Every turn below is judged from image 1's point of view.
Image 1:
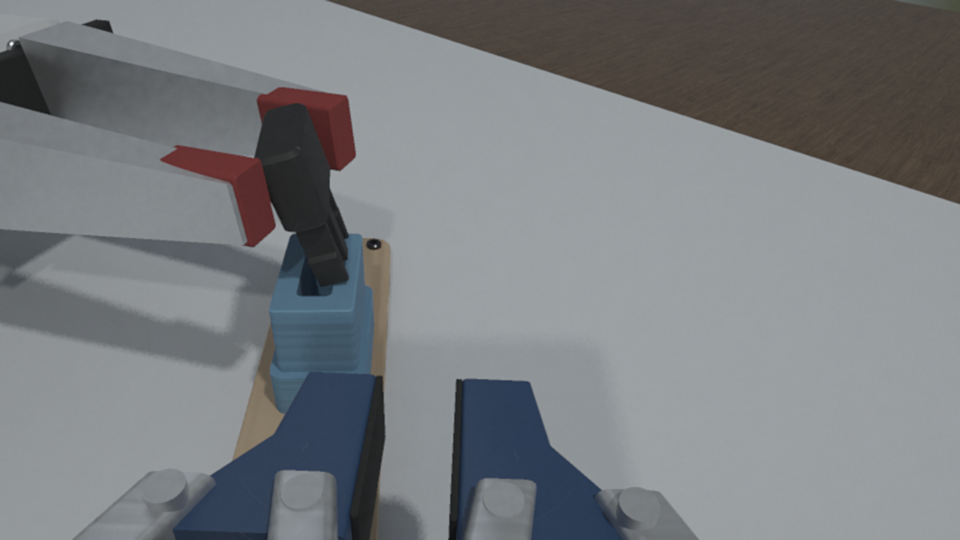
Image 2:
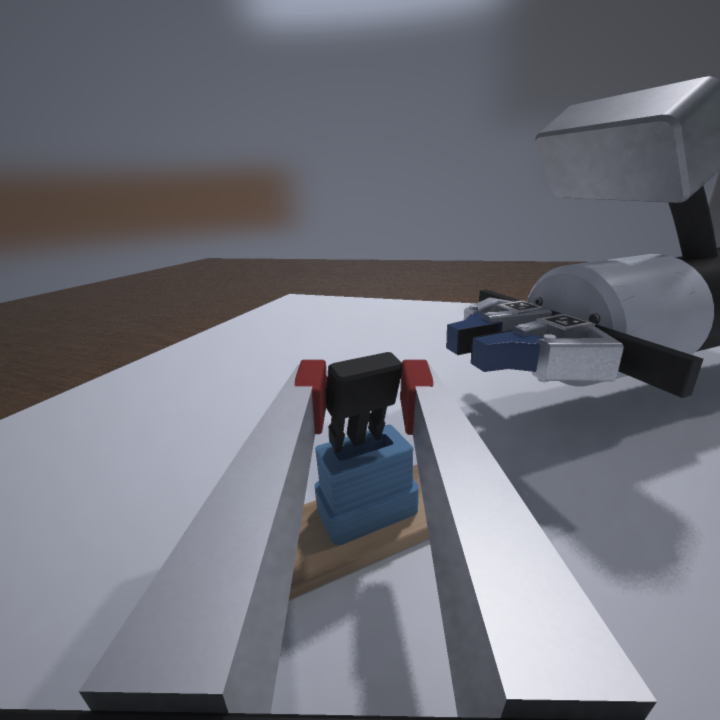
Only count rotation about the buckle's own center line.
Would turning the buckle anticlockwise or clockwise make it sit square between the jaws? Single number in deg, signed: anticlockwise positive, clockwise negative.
-28
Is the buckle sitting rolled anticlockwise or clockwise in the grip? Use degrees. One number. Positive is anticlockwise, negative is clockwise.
28
